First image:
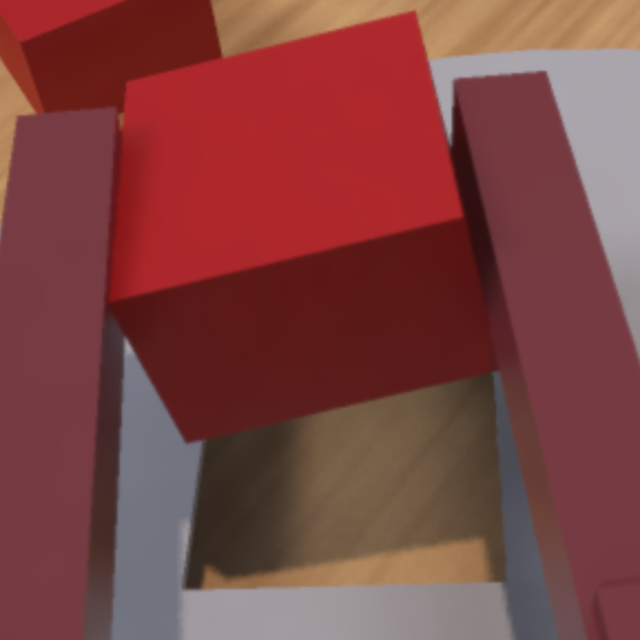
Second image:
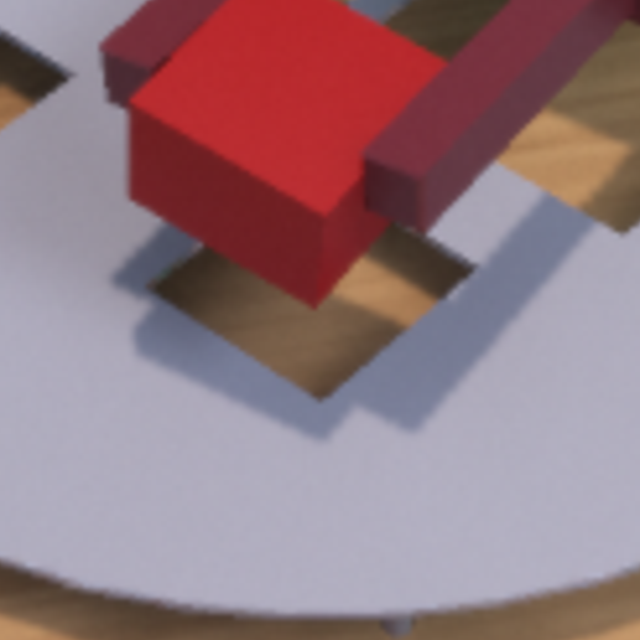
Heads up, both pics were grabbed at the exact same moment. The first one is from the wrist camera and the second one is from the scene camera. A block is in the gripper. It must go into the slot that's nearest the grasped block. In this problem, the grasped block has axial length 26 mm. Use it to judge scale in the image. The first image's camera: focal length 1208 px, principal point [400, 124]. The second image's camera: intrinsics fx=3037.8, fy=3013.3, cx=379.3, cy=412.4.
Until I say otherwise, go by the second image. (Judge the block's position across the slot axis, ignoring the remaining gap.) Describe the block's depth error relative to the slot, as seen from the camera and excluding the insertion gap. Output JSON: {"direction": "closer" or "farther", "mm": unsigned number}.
{"direction": "closer", "mm": 4}
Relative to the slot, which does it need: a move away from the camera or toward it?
away
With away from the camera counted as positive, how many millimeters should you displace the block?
4 mm
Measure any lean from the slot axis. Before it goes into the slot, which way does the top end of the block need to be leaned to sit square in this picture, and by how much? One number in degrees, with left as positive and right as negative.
5°
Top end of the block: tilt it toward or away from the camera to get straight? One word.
away
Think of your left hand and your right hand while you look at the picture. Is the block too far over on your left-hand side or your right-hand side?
It's too far over on the left-hand side.
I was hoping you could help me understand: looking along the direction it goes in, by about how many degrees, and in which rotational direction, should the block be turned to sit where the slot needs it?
7° clockwise
